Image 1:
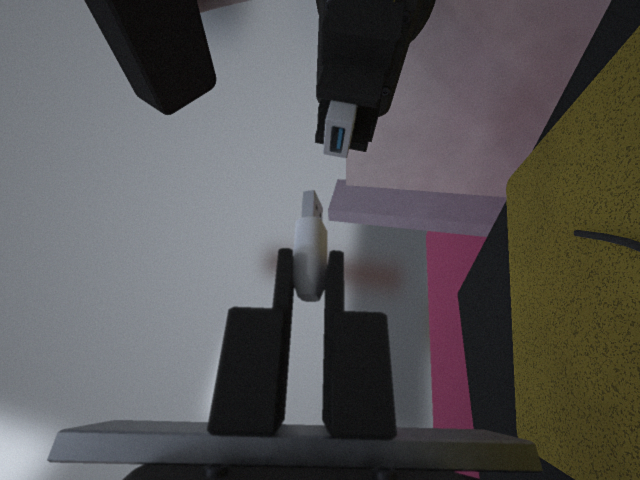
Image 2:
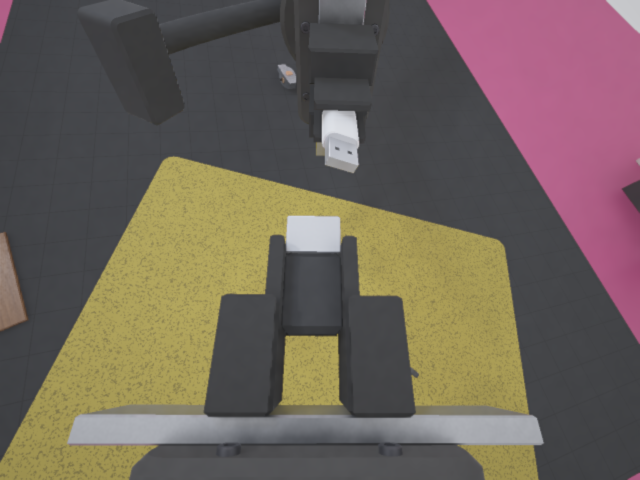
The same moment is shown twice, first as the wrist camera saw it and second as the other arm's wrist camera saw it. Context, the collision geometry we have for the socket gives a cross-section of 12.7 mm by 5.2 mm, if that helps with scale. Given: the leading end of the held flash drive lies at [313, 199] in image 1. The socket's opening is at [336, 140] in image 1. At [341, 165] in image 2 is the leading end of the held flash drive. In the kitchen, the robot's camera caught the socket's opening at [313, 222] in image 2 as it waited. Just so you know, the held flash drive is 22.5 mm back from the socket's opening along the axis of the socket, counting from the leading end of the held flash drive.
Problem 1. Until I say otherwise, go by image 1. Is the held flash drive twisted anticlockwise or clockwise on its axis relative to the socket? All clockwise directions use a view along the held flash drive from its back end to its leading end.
Anticlockwise
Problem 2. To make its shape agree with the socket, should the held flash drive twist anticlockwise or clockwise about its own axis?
Clockwise
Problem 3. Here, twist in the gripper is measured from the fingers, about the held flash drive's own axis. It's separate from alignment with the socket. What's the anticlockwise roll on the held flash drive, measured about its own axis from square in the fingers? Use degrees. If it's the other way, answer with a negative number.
18.3
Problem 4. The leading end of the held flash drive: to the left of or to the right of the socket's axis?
Left
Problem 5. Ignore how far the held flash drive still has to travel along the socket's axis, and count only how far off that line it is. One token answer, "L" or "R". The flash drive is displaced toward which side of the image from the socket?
L
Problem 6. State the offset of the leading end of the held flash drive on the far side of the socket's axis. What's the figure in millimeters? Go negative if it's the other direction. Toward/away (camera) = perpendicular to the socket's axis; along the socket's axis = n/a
10.6
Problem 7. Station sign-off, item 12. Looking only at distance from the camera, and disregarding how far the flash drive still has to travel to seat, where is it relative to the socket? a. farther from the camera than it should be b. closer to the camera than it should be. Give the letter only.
a
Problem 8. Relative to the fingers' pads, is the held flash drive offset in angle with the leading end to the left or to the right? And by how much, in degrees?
0.0°
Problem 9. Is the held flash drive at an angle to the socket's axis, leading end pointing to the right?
No
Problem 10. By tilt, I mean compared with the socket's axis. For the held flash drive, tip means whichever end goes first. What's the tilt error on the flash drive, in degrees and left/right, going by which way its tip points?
9.9° left
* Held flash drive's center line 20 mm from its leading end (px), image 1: [311, 246]
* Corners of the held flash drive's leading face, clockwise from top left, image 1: [302, 191], [314, 189], [323, 207], [312, 208]
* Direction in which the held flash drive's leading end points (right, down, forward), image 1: [0.03, -0.89, 0.46]
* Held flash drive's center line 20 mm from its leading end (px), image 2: [339, 132]
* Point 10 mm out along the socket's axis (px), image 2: [314, 199]
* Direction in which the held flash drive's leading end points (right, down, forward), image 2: [-0.01, 0.82, -0.57]
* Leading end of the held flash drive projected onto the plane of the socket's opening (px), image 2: [343, 217]
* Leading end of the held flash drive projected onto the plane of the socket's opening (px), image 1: [324, 157]
